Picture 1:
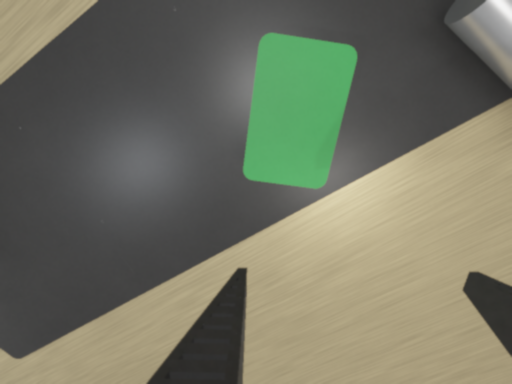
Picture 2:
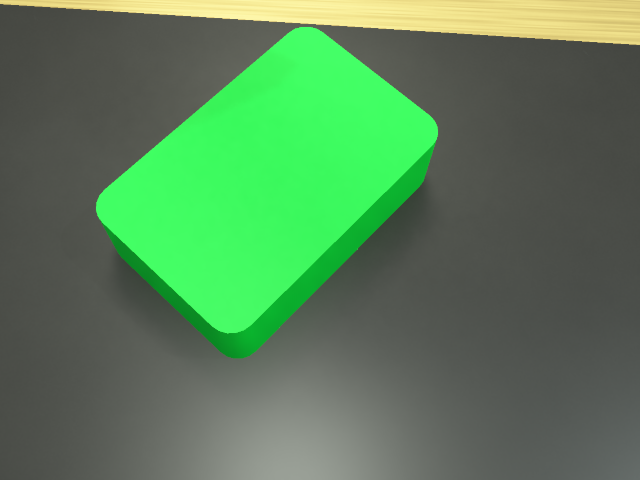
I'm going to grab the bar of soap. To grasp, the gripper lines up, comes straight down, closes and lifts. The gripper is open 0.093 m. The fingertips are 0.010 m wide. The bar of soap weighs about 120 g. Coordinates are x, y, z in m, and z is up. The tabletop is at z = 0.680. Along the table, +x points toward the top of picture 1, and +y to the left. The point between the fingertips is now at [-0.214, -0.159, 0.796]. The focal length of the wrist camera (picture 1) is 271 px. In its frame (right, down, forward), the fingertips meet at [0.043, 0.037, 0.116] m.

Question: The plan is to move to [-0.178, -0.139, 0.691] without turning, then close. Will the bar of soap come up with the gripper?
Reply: Yes.

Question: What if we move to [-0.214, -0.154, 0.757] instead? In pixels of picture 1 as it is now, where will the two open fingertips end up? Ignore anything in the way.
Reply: [240, 230] and [406, 233]

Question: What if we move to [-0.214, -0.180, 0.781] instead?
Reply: [291, 256] and [486, 259]

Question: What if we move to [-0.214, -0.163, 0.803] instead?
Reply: [257, 289] and [490, 293]

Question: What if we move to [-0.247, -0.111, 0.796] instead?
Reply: [147, 332] and [343, 335]

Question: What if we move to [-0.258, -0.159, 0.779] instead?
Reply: [249, 321] and [420, 324]

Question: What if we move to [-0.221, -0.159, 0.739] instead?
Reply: [250, 226] and [398, 229]

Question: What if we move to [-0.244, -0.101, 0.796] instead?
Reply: [123, 327] and [321, 330]
